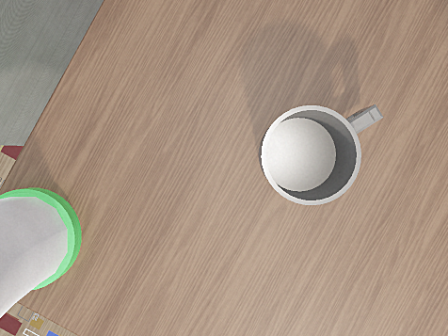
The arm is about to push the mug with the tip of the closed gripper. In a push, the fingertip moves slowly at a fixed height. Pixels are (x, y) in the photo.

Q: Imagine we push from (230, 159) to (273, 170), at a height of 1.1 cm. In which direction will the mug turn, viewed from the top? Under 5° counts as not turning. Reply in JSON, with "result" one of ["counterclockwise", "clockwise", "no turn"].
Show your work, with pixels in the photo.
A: In the photo, it goes mostly right.
The center of mass is at (309, 150).
The push's line passes below the center of mass.
Pushing right, below the center of mass, turns it counterclockwise.
Answer: {"result": "counterclockwise"}
